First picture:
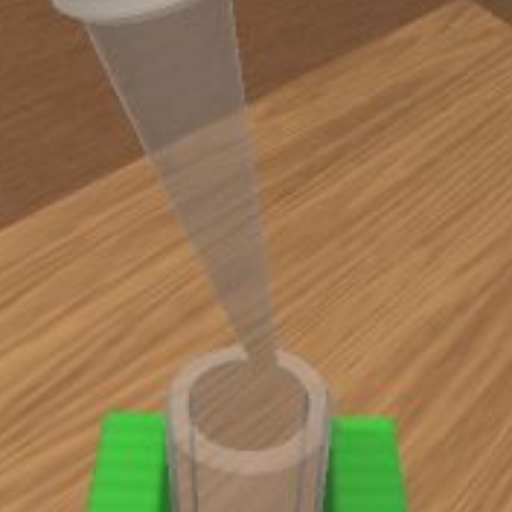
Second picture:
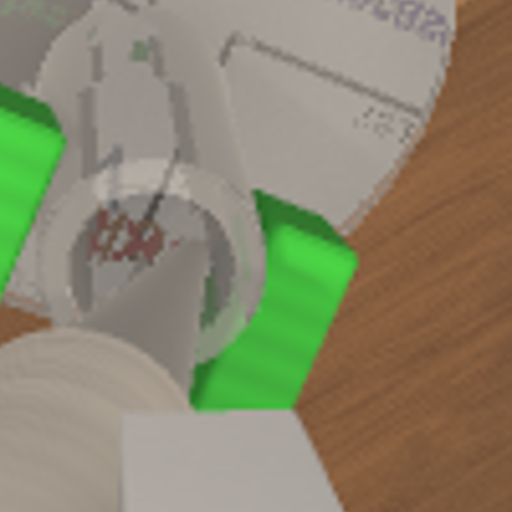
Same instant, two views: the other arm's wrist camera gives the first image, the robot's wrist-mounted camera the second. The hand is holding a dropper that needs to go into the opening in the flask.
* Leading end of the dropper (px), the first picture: (267, 369)
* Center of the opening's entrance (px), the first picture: (248, 403)
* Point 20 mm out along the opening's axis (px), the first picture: (251, 229)
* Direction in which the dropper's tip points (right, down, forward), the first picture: [0.22, 0.79, 0.58]
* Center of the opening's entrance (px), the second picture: (151, 271)
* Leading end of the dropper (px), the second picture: (192, 253)
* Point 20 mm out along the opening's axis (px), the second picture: (166, 391)
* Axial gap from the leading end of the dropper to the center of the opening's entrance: 1.6 mm
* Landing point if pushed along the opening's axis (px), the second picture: (191, 244)
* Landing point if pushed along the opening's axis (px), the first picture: (267, 381)

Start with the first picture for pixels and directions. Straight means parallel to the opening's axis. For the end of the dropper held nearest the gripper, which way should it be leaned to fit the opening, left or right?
right

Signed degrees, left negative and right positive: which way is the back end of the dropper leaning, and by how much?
-12.9°

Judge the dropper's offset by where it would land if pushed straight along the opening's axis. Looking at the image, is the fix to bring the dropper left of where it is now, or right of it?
The fix is to bring it left.

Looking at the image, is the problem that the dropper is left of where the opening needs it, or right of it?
It's right of it.

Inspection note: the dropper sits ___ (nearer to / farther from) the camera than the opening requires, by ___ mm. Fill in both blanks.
Farther from, 2.7 mm

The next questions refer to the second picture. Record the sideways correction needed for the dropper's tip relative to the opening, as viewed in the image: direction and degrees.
Left, 11.1°

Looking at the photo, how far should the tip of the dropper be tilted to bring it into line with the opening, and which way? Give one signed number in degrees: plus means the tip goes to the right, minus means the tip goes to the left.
-11.1°

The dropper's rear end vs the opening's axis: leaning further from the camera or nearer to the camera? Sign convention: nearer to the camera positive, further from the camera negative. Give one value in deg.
6.7

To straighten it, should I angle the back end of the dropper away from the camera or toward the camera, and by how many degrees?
Away from the camera, 6.7 degrees
